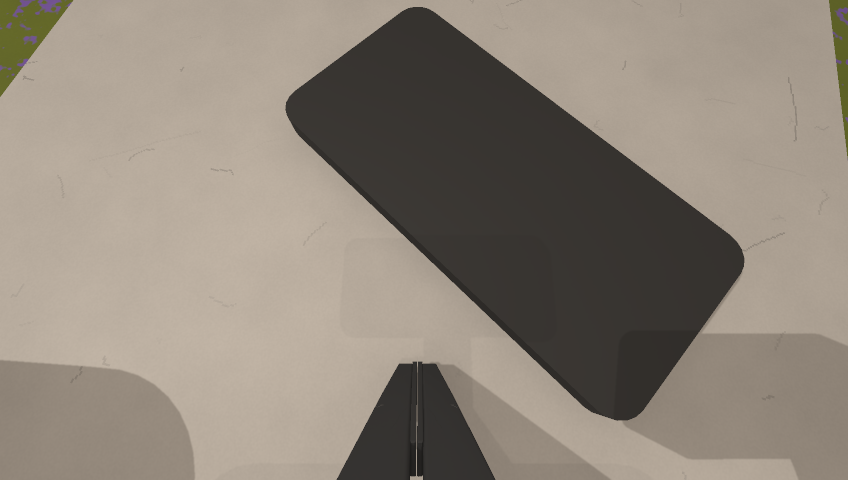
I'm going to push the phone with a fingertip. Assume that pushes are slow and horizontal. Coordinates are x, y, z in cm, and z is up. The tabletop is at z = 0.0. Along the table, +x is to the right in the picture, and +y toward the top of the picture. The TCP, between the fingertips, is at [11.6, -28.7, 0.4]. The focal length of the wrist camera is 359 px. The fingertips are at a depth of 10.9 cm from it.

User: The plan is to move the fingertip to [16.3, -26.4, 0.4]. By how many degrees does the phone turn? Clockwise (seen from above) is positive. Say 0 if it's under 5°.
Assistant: -16

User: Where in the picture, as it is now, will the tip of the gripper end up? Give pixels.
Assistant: [560, 300]

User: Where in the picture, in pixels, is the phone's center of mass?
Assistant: [498, 181]

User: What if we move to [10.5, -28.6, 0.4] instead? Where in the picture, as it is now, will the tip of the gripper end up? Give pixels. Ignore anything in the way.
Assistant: [382, 375]

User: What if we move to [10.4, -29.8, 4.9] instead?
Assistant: [347, 460]
